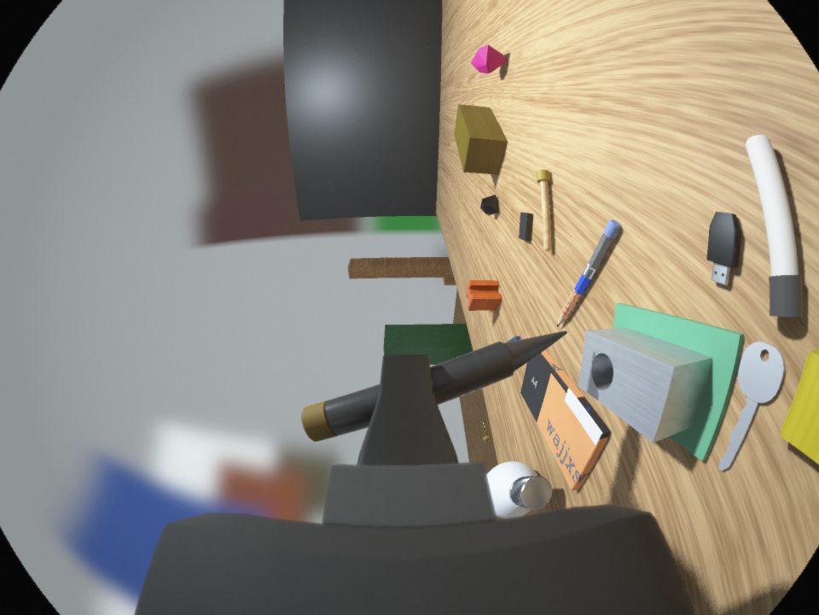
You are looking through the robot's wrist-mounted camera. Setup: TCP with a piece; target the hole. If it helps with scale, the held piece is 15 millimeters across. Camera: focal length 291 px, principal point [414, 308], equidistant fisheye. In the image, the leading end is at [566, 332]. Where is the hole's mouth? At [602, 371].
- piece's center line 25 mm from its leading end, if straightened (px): [513, 334]
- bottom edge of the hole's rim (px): [602, 390]
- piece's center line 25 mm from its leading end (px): [517, 353]
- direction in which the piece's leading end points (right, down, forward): [0.94, -0.32, 0.06]
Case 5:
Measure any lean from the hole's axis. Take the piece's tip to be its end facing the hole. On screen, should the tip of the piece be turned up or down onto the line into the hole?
down
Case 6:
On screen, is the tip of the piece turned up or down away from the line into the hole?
up
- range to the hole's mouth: 13.6 cm
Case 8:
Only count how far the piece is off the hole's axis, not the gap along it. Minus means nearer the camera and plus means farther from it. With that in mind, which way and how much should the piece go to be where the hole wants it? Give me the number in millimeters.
-4.1 mm
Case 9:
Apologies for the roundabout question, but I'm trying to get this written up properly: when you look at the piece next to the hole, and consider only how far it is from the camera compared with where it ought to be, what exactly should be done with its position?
Move it closer to the camera
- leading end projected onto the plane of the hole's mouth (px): [594, 330]
